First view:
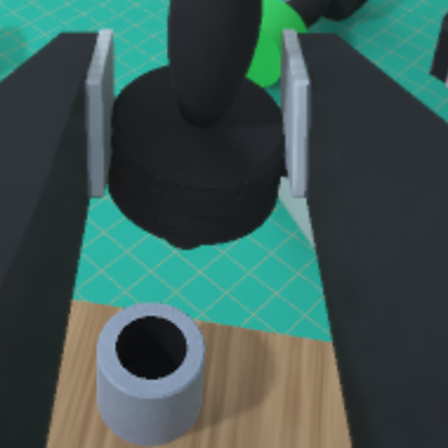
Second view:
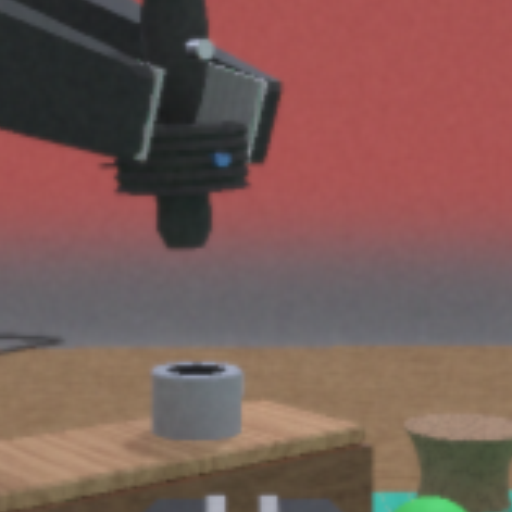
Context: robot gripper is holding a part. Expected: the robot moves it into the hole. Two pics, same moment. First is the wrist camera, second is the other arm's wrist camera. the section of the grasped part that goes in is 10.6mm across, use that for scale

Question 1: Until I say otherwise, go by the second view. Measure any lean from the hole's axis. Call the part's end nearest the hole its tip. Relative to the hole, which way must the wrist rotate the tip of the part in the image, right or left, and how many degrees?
Left, 3 degrees
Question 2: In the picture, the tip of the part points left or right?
right
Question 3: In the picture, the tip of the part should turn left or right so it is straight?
left
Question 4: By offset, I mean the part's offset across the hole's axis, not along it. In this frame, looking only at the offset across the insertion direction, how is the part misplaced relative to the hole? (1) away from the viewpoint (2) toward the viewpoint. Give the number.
2
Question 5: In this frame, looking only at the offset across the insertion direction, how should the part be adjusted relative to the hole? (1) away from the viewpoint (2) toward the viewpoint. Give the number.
1
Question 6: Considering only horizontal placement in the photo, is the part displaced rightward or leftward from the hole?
It's displaced leftward.
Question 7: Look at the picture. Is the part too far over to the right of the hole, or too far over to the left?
left
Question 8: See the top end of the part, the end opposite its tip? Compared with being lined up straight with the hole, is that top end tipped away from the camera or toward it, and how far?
Toward the camera, 3 degrees.
